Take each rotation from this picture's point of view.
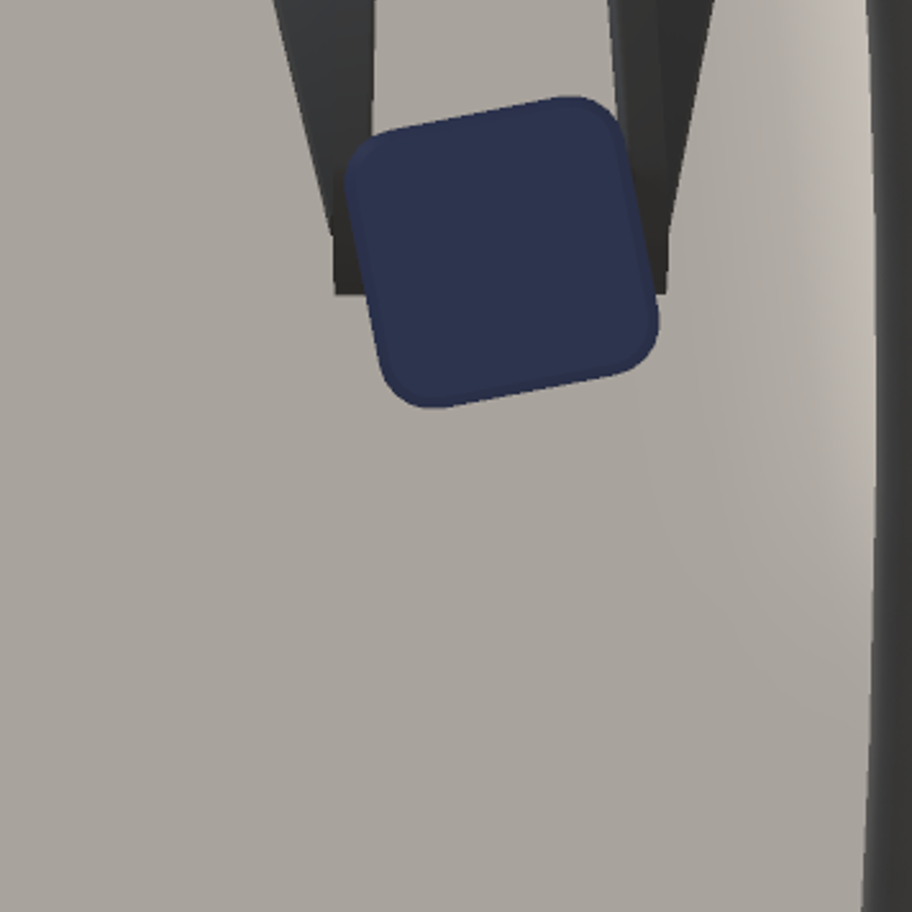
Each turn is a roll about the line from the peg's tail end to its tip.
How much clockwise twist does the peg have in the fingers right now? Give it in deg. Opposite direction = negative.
-11
